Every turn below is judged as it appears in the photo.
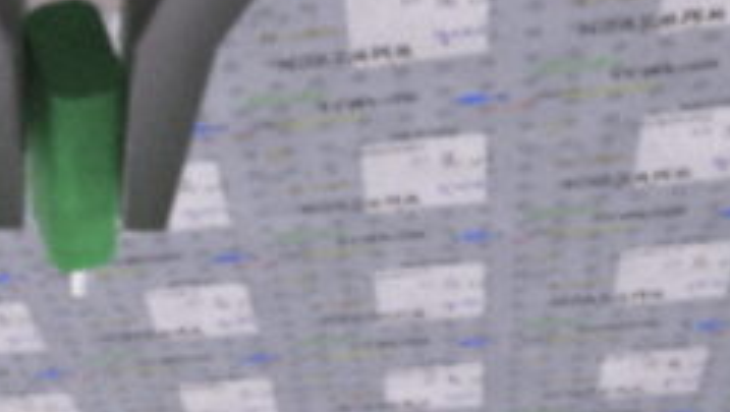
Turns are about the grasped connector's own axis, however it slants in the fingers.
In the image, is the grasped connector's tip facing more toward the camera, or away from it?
away

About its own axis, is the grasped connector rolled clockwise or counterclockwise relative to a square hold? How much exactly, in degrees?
counterclockwise, 17°
